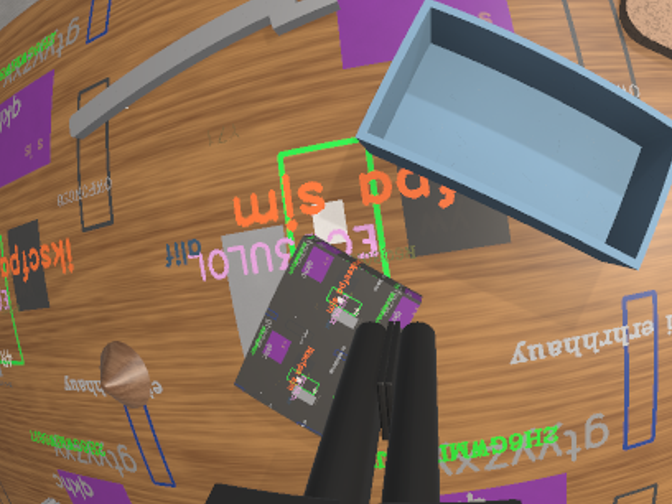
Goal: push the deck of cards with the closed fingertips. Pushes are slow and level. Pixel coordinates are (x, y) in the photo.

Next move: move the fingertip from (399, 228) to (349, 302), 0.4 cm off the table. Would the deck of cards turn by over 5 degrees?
No.
